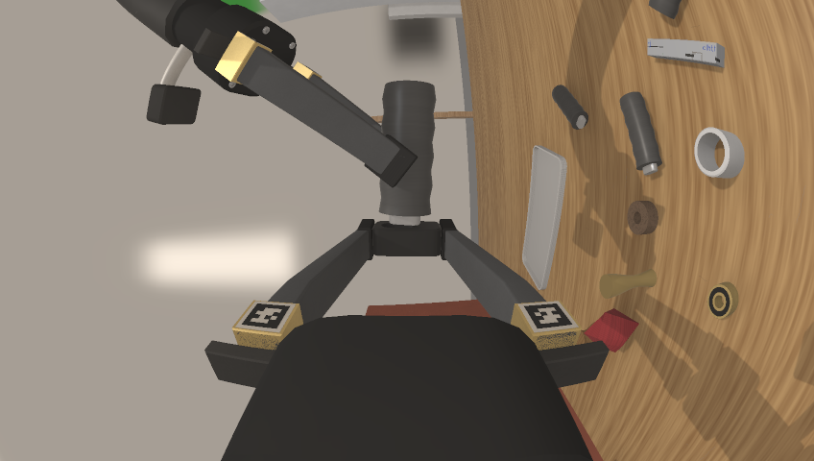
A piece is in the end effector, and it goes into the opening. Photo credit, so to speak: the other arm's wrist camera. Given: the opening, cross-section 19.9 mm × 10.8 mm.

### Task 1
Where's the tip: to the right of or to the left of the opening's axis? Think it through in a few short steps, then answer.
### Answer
Tip at [404, 223], opening at [399, 225]
Gap along the axis ≈ 1.9 mm
Pushed straight in, it lands at [404, 226]
Its miss has a component of 5.3 px right
Scale that way ≈ 1.71 px/mm
Offset = 5.3 / 1.71 = 3.1 mm
So: Right

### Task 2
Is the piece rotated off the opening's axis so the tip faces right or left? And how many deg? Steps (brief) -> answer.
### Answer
Tip at [404, 223]
50 mm back along its center line: [407, 135]
If it were straight, that would be at [404, 135]
The difference has a component of 3.1 px right
At about 1.8 px/mm, that's 3.1 / 1.8 = 1.7 mm
Its rear end leans asin(1.7 / 50) = 2° that way, so its tip points left
So: Left, 2°
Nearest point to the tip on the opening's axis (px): [399, 221]
